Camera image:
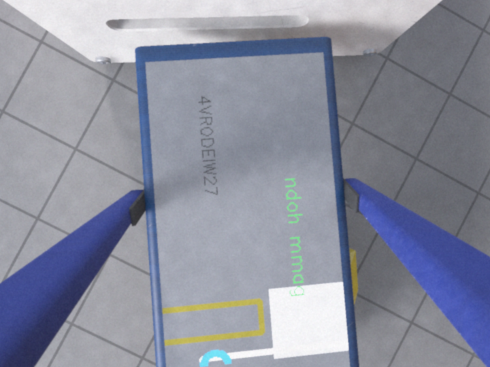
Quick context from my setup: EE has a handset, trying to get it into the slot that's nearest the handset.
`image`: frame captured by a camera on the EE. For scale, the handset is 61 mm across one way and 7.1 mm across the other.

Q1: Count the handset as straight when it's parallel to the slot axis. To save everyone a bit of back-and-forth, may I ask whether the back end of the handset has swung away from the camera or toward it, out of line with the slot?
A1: Toward
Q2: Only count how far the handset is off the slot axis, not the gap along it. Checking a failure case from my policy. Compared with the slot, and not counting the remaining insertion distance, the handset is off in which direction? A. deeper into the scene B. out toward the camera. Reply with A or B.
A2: B
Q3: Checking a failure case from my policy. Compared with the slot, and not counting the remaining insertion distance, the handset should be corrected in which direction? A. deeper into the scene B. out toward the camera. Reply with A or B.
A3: A
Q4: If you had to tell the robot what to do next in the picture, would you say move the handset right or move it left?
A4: I'd say move it left.
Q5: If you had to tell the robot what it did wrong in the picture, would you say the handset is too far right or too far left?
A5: I'd say it's too far right.
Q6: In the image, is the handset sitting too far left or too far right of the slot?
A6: Right
